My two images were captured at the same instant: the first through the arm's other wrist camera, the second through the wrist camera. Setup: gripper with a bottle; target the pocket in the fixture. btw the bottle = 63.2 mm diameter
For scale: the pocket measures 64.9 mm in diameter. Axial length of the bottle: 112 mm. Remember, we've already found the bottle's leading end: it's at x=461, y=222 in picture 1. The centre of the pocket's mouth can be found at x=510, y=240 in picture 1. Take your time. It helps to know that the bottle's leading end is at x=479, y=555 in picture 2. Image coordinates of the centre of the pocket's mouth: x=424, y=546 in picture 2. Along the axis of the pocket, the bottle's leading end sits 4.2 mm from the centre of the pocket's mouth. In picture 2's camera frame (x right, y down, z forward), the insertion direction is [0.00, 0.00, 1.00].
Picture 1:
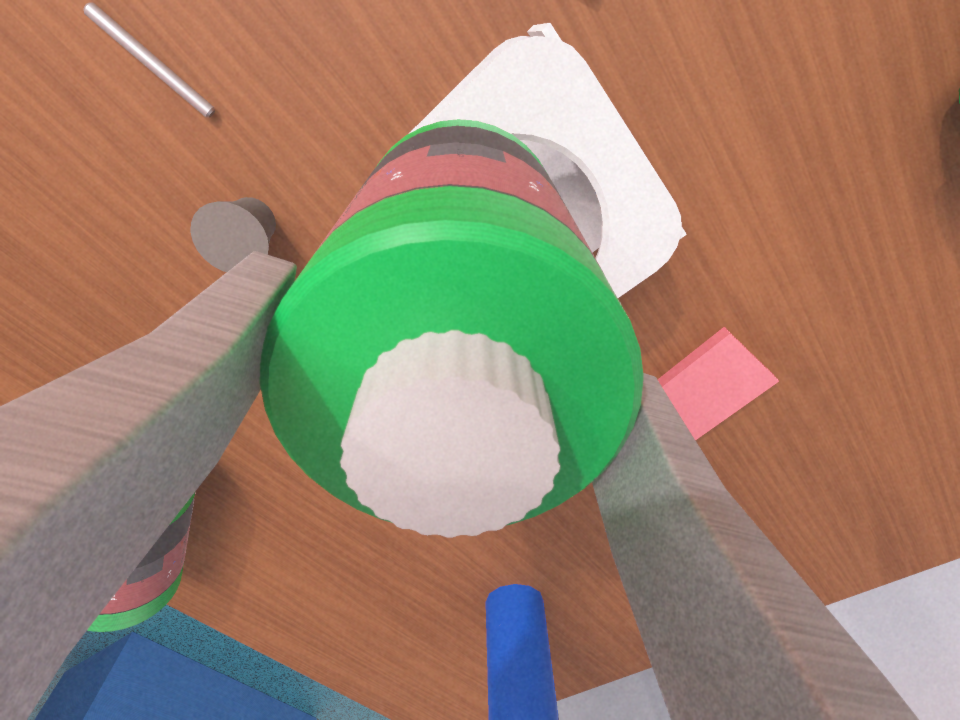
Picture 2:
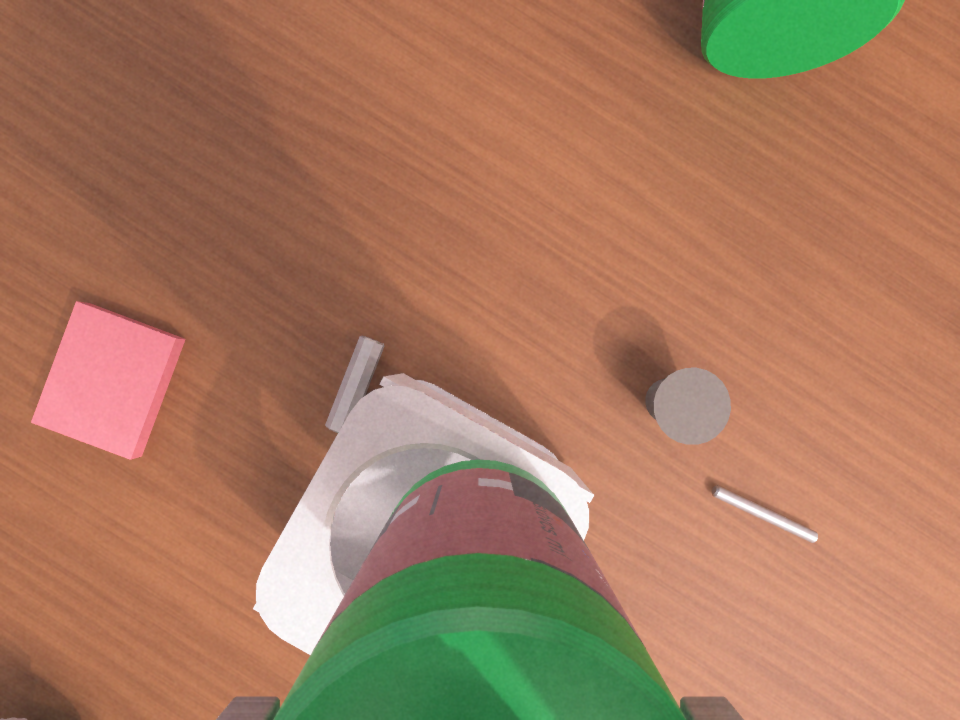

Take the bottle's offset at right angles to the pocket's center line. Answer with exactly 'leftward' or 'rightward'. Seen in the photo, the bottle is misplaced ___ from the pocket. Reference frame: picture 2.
rightward

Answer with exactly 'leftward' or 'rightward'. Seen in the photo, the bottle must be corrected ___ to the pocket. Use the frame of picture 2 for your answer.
leftward
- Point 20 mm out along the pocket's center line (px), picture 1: x=514, y=262
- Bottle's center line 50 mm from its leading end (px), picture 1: x=458, y=286
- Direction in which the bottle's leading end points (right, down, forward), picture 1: [-0.02, -0.54, 0.84]
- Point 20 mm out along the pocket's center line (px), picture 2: x=417, y=571
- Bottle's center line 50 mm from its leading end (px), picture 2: x=479, y=641
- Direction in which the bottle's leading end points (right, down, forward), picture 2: [0.00, 0.00, 1.00]
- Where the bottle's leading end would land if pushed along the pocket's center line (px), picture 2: x=479, y=550
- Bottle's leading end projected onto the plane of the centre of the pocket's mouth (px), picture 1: x=461, y=219

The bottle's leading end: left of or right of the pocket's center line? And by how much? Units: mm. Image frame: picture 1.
Left, 16.0 mm
